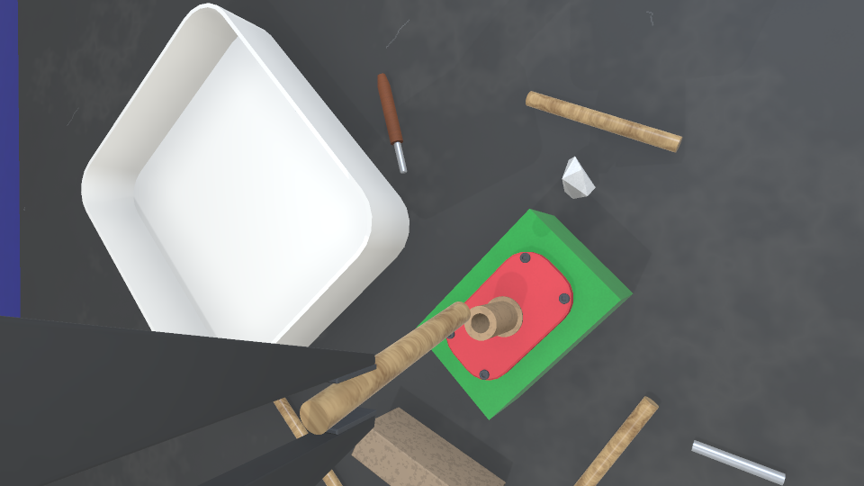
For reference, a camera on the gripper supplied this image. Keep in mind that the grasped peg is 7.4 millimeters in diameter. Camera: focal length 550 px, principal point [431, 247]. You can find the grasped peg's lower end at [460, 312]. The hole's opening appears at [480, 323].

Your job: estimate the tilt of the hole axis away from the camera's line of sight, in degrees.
22.2
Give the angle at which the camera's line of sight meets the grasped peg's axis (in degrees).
29.7
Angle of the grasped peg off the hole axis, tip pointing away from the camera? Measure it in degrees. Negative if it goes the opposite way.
-4.1
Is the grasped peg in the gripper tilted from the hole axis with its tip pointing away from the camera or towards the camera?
Towards
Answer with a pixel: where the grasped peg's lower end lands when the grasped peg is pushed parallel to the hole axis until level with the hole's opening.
[493, 305]
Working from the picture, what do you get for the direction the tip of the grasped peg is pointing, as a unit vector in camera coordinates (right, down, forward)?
[0.45, -0.19, 0.87]
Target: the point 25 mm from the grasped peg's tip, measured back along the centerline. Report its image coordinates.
[425, 337]
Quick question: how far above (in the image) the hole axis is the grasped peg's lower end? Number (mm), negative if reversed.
5.3
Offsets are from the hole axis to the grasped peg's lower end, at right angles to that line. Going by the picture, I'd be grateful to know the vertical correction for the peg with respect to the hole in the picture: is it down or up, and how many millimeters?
Down, 5.3 mm
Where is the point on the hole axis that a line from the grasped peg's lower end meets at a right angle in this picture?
[444, 333]
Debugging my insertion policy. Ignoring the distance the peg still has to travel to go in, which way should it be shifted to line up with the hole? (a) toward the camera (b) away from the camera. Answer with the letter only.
b
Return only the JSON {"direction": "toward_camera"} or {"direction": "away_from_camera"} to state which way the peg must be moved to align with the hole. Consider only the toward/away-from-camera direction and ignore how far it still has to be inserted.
{"direction": "away_from_camera"}
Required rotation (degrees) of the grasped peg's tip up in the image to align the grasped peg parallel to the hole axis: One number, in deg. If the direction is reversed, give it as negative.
-11.0
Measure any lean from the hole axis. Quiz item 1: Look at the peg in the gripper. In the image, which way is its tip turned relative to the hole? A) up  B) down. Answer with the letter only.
A
